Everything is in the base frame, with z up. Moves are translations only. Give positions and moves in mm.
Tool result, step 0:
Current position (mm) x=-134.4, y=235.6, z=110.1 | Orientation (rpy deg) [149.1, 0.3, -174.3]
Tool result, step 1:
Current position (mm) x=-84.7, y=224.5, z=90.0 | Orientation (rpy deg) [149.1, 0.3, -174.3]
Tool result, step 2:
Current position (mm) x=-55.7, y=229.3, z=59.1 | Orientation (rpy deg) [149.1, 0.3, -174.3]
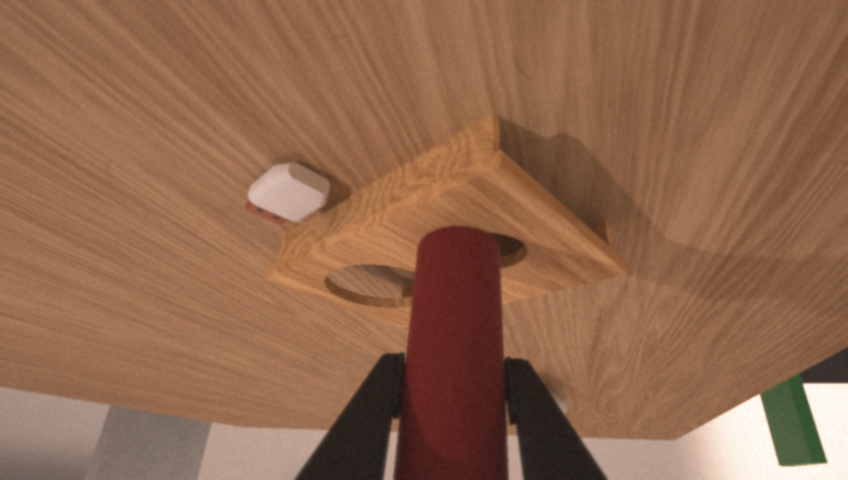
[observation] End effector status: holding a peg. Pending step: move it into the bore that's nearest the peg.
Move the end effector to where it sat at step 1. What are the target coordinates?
x=-84.7, y=224.5, z=90.0
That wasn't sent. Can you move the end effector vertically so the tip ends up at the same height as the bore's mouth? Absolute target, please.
x=-55.7, y=229.3, z=56.4
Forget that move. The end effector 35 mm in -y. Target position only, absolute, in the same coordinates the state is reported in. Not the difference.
x=-55.7, y=194.3, z=59.1
